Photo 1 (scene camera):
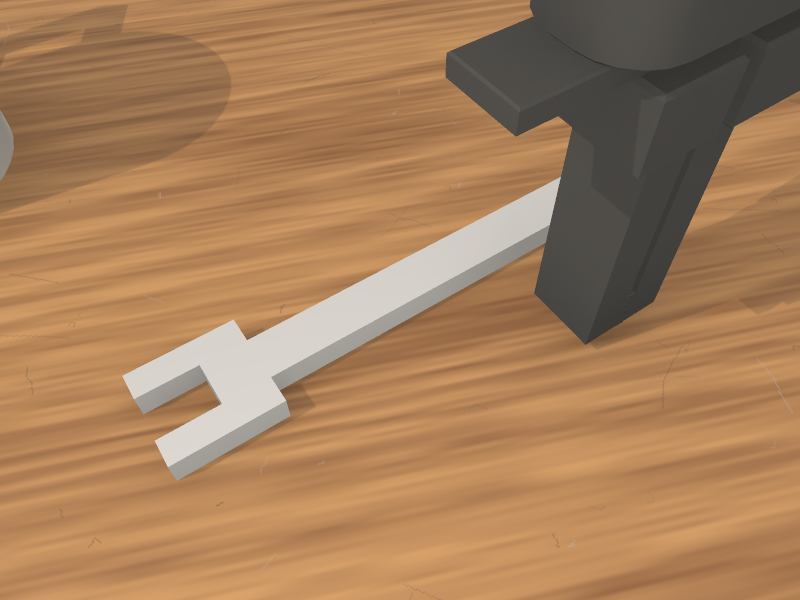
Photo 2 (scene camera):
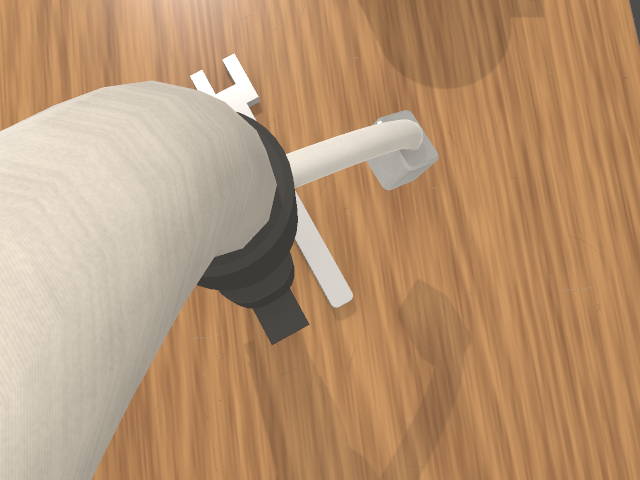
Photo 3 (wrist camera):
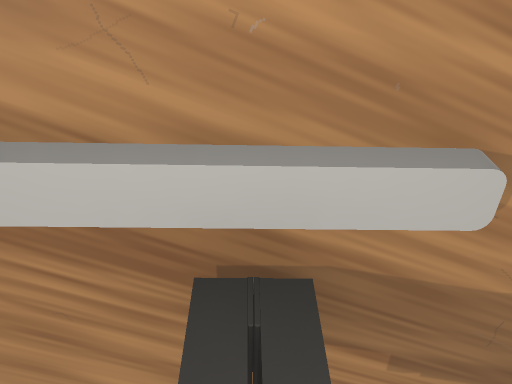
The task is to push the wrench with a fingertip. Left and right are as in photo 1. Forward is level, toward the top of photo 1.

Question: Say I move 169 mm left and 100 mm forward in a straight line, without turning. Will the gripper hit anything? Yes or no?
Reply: Yes
